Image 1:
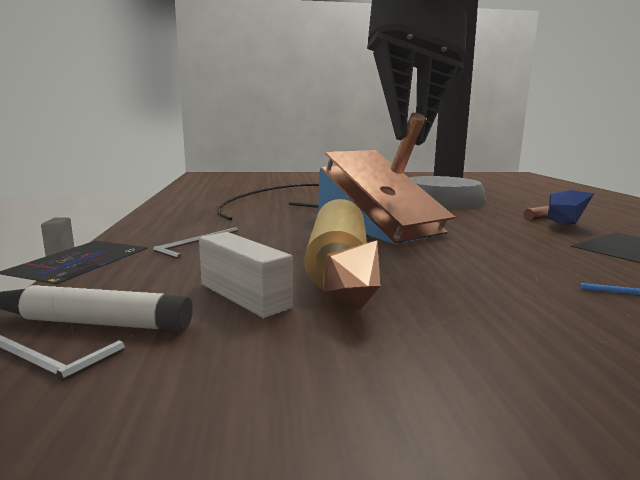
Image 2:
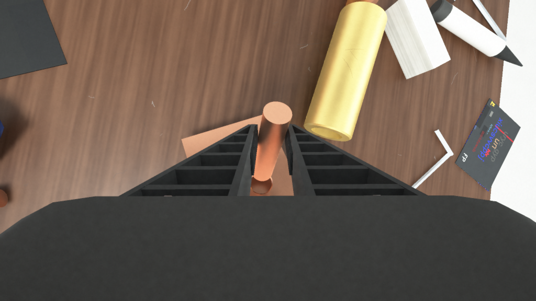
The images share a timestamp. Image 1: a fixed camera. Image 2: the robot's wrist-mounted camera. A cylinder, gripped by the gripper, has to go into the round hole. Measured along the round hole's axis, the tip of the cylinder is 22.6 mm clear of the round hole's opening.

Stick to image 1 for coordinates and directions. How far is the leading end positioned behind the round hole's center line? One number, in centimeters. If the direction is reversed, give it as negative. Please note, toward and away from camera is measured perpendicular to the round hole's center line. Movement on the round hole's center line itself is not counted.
0.0
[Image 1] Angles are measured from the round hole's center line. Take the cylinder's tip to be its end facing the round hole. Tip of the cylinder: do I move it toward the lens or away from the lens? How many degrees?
Toward the lens, 9°
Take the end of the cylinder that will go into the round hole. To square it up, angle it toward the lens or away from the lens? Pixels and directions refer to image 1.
Toward the lens
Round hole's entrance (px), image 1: (388, 190)
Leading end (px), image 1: (397, 169)
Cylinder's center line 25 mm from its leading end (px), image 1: (406, 146)
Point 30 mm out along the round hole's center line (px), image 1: (399, 162)
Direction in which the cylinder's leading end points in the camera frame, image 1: [-0.20, 0.70, 0.68]
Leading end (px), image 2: (261, 171)
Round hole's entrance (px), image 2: (261, 182)
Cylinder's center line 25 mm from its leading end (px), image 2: (267, 149)
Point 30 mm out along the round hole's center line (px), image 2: (264, 167)
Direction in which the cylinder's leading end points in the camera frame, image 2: [-0.14, 0.53, 0.84]
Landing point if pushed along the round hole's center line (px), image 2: (259, 182)
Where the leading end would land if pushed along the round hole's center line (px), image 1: (389, 190)
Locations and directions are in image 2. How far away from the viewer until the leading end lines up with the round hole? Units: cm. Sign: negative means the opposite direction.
0.0
